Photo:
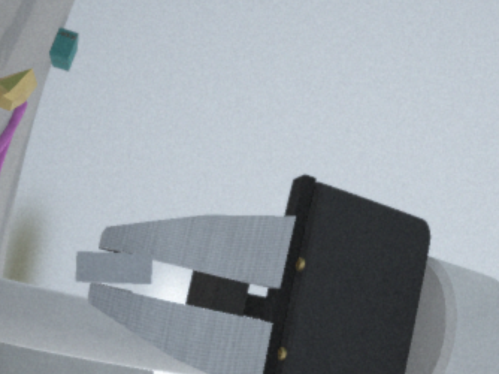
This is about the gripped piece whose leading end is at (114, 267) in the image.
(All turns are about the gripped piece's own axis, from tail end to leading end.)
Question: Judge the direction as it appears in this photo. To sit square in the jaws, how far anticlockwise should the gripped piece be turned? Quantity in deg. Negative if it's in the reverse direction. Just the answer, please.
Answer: -11

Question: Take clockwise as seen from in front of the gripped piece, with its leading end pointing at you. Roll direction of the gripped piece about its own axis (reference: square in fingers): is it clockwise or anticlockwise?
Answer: anticlockwise
